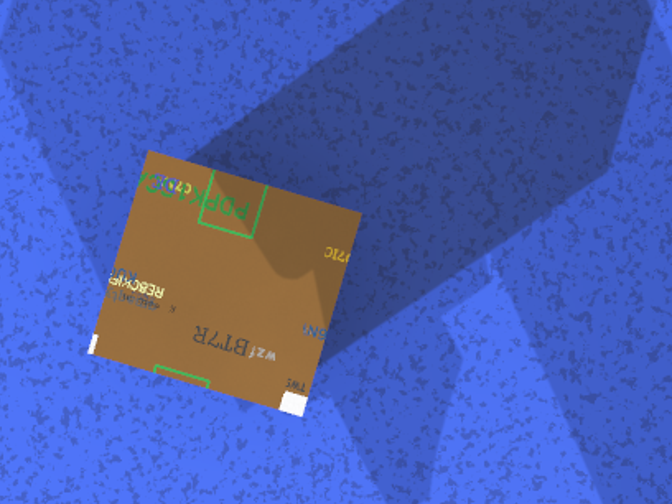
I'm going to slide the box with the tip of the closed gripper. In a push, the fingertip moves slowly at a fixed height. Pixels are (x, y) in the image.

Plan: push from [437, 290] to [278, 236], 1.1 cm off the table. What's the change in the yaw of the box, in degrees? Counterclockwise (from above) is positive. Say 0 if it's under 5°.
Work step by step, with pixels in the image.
In the image, it goes mostly left.
The center of mass is at [228, 279].
The push's line passes above the center of mass.
Pushing left, above the center of mass, turns it counterclockwise.
Answer: 24
